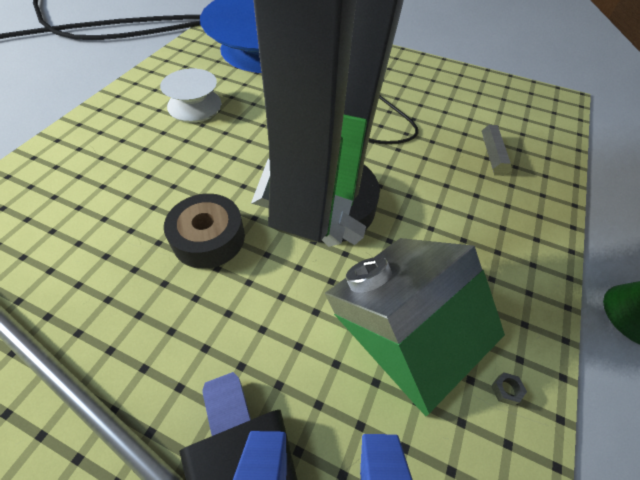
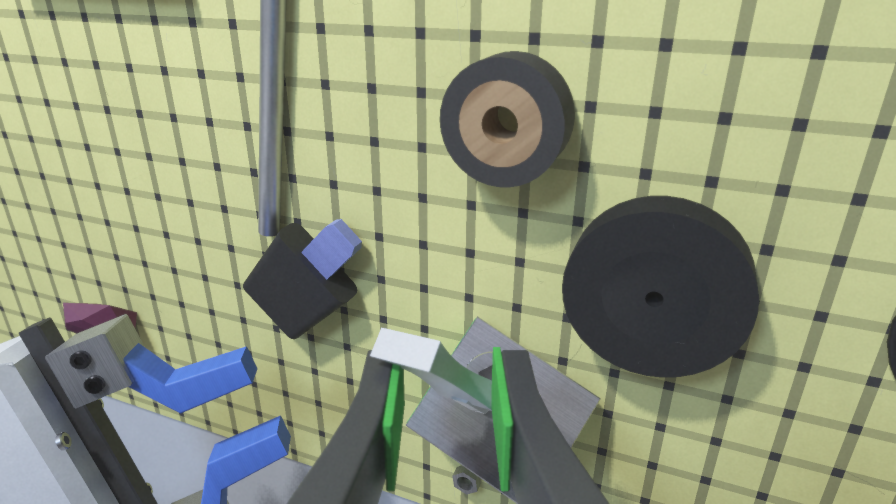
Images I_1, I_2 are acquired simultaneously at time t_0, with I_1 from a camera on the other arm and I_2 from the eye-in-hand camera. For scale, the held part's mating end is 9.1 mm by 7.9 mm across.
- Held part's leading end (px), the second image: (482, 398)
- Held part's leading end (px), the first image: (357, 234)
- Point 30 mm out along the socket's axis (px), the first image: (335, 199)
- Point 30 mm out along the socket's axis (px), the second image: (501, 382)
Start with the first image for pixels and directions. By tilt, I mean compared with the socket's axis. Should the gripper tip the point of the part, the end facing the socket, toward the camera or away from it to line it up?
Toward the camera
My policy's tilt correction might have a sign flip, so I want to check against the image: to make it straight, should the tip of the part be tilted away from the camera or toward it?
The tip should be tilted toward the camera.
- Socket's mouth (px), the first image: (365, 268)
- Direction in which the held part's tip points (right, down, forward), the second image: [0.48, 0.46, 0.75]
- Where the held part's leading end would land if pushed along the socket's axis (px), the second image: (479, 396)
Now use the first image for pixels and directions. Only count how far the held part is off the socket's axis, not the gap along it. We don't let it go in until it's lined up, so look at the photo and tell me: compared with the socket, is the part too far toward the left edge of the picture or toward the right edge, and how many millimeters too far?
Toward the right edge, 2.4 mm
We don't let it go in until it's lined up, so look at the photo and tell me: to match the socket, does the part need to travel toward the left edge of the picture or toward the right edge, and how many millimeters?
Toward the left edge, 2.4 mm
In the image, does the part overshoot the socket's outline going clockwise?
No.
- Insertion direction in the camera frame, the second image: [0.00, 0.20, 0.98]
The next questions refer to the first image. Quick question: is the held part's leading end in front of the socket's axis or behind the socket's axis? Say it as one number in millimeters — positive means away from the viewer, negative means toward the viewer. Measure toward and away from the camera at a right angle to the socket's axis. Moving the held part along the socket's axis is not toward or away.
-5.4
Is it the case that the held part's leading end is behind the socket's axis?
No
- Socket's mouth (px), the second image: (492, 380)
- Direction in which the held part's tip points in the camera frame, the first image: [0.76, 0.43, 0.49]
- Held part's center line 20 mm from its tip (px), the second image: (448, 376)
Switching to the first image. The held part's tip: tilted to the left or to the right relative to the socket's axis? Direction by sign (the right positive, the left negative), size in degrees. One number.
29
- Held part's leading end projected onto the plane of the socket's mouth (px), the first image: (373, 271)
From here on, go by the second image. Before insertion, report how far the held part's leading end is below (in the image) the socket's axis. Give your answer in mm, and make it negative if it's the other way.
4.6
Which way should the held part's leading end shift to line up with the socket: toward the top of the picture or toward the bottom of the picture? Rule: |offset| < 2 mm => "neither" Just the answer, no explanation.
Up
